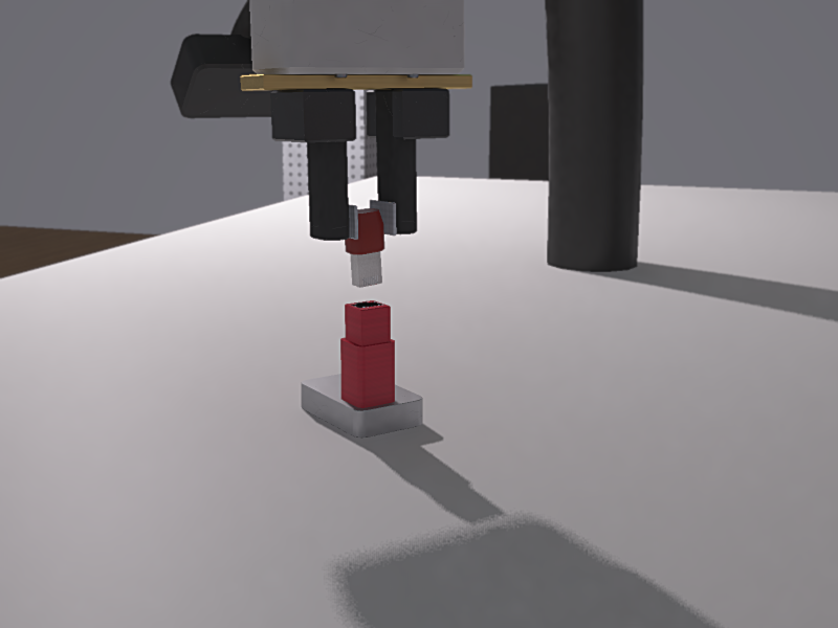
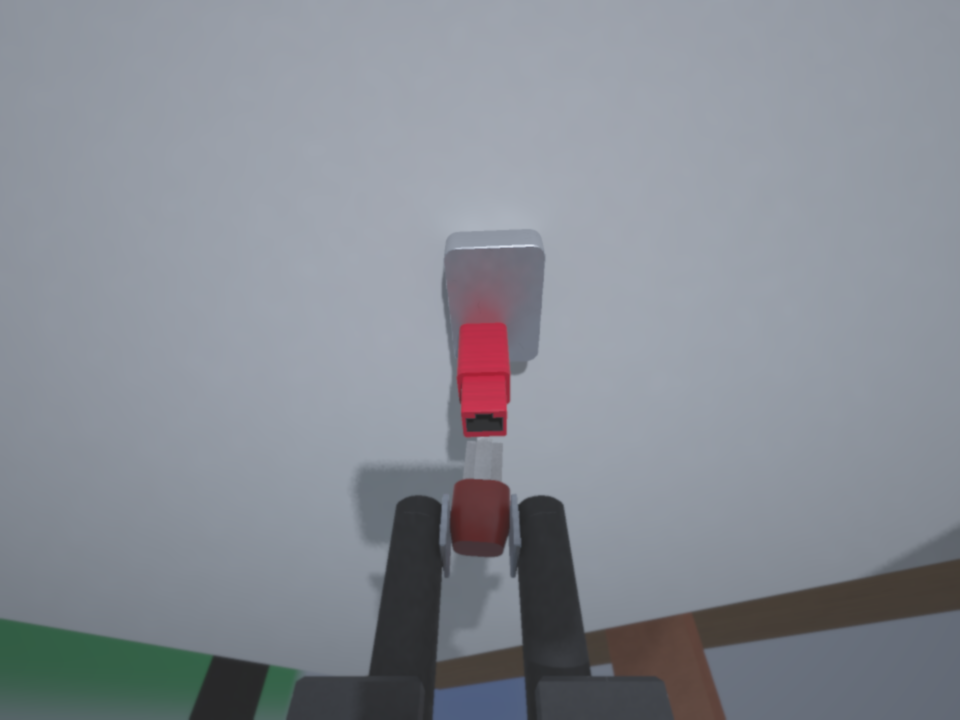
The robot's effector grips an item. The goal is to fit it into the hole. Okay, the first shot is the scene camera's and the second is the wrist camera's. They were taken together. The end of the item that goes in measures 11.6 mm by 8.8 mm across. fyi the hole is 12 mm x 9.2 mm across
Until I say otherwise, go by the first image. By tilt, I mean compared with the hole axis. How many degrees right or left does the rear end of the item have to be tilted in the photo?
3° right.

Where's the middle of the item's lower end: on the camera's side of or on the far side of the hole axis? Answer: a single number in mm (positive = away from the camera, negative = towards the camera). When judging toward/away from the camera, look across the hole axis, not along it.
0.1

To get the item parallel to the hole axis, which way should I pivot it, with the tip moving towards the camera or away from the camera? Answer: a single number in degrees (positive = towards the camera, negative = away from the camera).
2
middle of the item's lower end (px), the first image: (367, 284)
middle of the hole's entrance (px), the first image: (367, 304)
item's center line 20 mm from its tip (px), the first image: (364, 239)
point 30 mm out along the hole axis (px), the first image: (367, 237)
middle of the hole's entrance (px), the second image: (484, 424)
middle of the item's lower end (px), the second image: (484, 447)
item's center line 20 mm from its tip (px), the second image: (480, 505)
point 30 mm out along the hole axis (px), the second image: (485, 507)
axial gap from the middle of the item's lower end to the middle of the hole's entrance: 9.2 mm
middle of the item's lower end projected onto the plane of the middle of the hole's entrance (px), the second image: (484, 424)
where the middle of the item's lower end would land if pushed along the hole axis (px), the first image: (367, 304)
